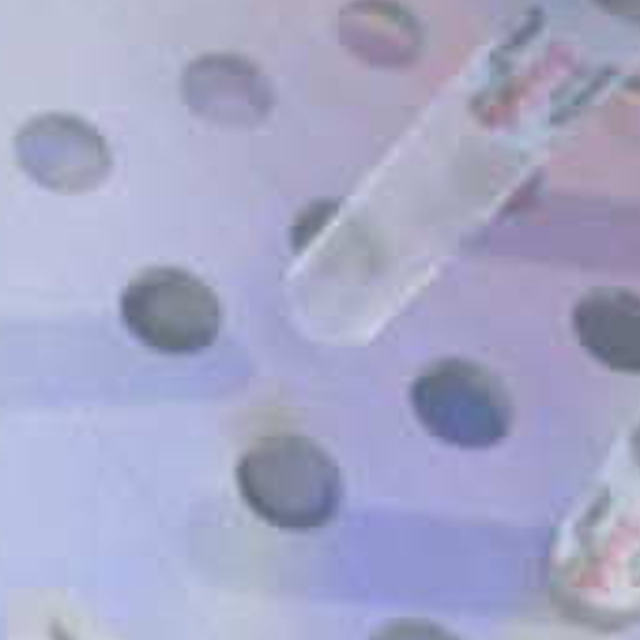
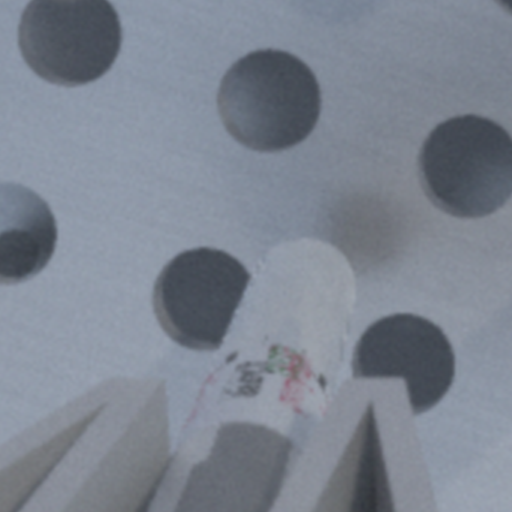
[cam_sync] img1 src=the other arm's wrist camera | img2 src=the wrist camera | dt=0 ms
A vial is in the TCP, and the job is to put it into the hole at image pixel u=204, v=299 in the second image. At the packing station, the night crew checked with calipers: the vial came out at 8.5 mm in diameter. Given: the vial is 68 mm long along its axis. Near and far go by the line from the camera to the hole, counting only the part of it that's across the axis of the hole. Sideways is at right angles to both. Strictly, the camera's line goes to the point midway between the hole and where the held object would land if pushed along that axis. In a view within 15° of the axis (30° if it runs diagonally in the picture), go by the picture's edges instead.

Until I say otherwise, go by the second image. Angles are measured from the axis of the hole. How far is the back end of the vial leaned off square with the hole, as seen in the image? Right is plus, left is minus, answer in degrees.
11°
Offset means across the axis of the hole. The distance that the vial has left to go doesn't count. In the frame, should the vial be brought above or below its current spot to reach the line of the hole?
Below
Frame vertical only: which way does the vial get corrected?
Toward the bottom
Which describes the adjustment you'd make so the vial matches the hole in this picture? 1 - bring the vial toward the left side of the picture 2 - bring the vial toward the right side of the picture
1
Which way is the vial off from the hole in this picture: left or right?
right
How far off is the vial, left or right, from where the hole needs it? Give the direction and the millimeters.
11.3 mm right
